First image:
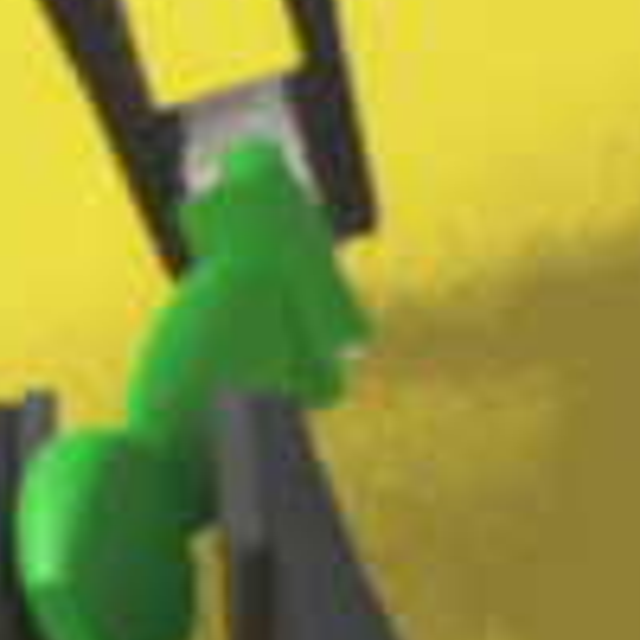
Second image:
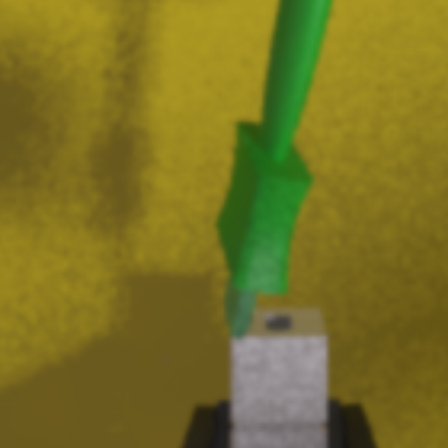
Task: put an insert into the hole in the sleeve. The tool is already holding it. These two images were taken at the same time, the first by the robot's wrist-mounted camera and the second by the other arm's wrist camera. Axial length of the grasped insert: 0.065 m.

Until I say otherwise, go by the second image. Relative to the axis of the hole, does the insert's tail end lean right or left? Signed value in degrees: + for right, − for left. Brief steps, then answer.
Tip at [233, 325]
30 mm back along its center line: [296, 41]
If it were straight, that would be at [231, 30]
The difference has a component of 64.2 px right
At about 10.35 px/mm, that's 64.2 / 10.35 = 6.2 mm
Its tail end leans asin(6.2 / 30) = 12° that way, so its tip points left
Answer: 12
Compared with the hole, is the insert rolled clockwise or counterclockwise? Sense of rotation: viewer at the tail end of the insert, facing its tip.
Counterclockwise
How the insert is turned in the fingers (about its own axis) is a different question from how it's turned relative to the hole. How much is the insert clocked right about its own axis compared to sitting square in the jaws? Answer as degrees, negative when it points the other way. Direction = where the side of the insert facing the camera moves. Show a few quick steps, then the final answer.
Across its tip, its midline runs from [227, 324] to [240, 325]
Square in the fingers, that would run from [227, 323] to [240, 327]
So it's rolled about 26° right
Answer: 26
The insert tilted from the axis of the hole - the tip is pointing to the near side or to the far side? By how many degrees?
Far side, 15 degrees
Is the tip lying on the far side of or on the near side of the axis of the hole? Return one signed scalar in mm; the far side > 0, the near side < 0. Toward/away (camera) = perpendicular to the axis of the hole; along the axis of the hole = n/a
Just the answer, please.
-6.5
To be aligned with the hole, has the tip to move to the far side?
Yes
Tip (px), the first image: [311, 214]
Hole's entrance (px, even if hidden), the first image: [277, 294]
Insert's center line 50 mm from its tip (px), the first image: [145, 495]
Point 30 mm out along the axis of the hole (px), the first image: [315, 531]
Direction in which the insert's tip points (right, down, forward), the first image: [0.26, -0.21, 0.94]
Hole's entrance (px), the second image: [278, 322]
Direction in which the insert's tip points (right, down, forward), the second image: [-0.21, 0.91, 0.34]
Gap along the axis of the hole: 1.0 mm
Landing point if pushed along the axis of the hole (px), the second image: [233, 335]
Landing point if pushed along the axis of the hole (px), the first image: [310, 207]
